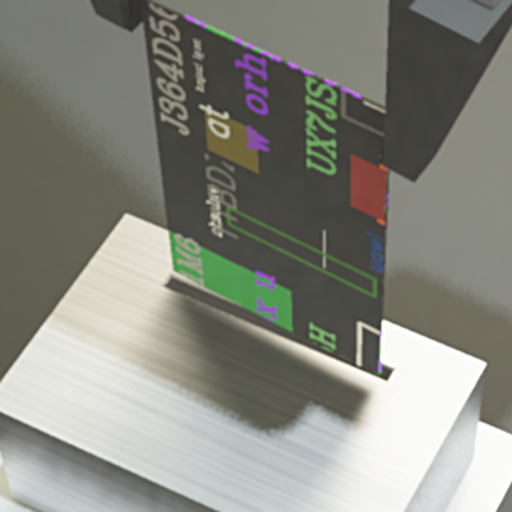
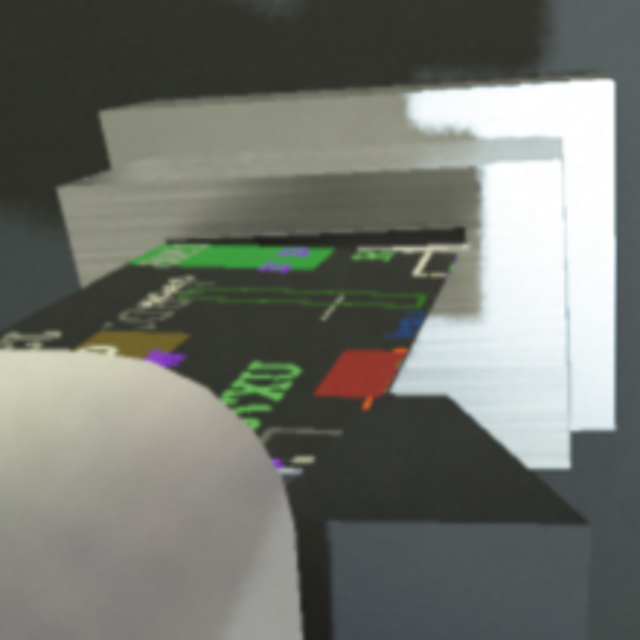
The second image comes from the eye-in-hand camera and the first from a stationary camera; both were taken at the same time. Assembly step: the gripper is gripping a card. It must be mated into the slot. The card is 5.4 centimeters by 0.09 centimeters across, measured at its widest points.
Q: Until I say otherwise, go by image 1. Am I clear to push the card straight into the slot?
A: No. Twist the card 4 deg counterclockwise, as seen from its tail end. Then slide it straight in.
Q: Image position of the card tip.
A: (274, 321)
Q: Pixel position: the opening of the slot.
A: (276, 326)
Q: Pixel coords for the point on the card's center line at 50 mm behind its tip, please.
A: (268, 177)
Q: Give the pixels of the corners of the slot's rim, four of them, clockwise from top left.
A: (171, 275), (393, 369), (386, 380), (163, 285)
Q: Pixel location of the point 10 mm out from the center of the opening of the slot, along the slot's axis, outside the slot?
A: (275, 300)
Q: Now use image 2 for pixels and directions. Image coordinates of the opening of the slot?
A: (313, 243)
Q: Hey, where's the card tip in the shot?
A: (309, 250)
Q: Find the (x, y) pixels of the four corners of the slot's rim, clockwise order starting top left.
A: (164, 240), (464, 227), (466, 245), (167, 257)
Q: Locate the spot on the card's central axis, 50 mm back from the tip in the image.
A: (208, 337)
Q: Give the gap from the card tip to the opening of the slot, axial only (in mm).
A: 3 mm
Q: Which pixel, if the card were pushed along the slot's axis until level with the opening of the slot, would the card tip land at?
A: (313, 246)
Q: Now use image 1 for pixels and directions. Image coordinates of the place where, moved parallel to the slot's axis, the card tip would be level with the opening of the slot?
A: (275, 328)
